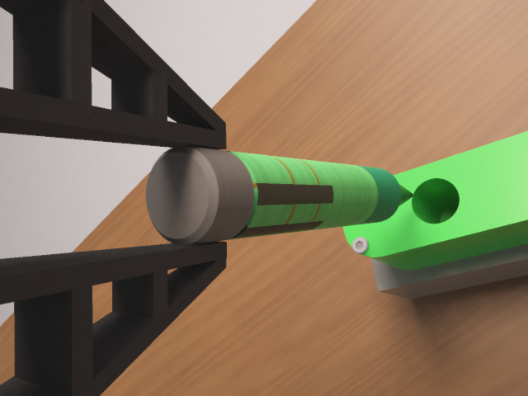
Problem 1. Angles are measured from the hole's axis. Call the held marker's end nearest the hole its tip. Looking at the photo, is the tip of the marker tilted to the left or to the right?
To the right.
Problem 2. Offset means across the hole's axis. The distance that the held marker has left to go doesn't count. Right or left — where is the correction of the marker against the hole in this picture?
Right
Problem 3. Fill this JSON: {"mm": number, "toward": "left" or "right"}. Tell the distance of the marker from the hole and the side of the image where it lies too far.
{"mm": 5.1, "toward": "left"}
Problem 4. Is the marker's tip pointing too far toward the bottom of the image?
No
